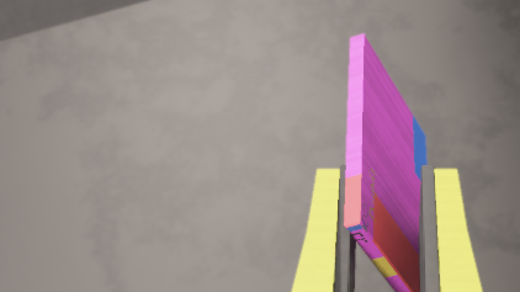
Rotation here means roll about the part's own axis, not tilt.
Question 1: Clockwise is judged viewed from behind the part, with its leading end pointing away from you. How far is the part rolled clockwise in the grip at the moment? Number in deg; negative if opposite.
-22.9
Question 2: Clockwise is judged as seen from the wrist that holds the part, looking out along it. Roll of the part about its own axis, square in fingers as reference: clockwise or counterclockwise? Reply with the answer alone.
Counterclockwise
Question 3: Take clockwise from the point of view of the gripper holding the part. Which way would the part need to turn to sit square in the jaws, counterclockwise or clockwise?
Clockwise
